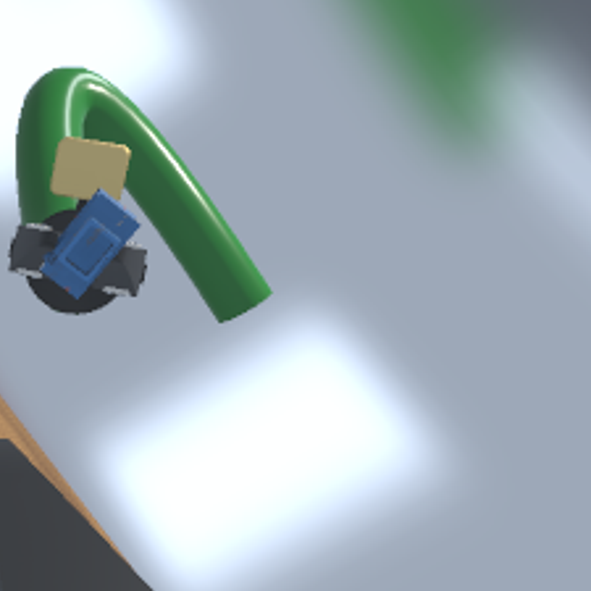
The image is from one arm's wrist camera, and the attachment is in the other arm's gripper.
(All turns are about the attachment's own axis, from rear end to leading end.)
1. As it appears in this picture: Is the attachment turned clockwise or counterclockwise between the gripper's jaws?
clockwise
